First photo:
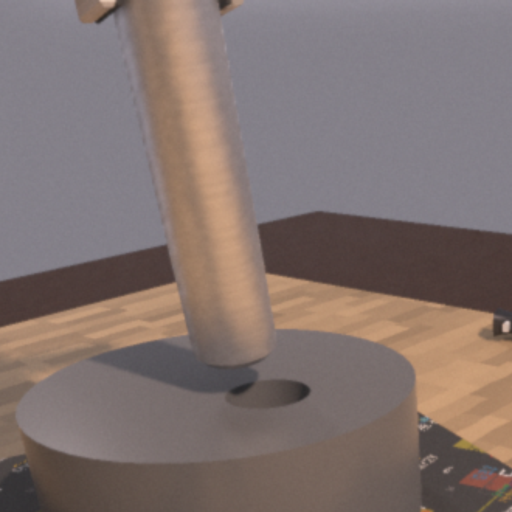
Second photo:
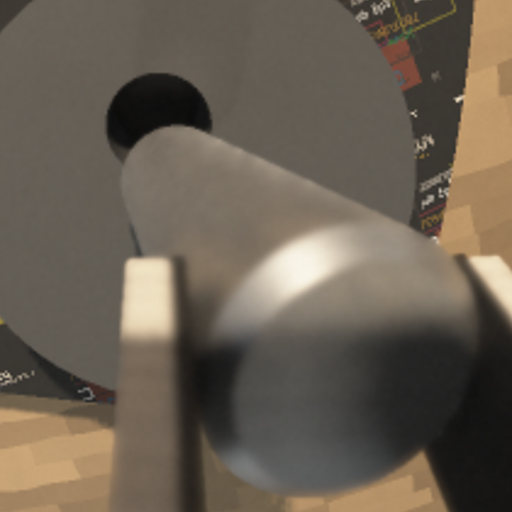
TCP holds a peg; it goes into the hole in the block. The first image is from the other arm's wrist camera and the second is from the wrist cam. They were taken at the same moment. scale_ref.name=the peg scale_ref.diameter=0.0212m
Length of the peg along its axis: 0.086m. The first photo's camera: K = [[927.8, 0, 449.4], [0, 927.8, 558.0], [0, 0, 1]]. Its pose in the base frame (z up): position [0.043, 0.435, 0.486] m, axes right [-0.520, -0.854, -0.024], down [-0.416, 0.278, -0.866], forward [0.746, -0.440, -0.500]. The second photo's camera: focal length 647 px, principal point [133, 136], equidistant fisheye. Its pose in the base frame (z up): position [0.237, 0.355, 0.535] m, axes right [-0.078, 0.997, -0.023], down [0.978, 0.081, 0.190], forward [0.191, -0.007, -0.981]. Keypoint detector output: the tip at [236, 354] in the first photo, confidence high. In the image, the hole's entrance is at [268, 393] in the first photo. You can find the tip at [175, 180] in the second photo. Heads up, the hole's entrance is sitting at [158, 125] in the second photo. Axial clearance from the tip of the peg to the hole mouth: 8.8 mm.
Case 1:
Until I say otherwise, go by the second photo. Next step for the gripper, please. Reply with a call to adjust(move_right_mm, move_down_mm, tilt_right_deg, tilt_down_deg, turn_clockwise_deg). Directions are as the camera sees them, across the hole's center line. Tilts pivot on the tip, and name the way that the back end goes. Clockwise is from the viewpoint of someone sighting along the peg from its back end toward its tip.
adjust(-3.2, -9.0, -6, 6, 0)
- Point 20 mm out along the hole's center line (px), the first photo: [258, 315]
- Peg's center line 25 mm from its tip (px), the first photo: [216, 257]
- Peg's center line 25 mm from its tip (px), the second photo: [198, 205]
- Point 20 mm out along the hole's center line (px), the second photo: [160, 145]
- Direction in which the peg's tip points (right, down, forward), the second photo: [-0.08, -0.09, 0.99]
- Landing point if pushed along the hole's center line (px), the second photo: [173, 169]
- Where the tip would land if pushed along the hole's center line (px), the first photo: [241, 387]
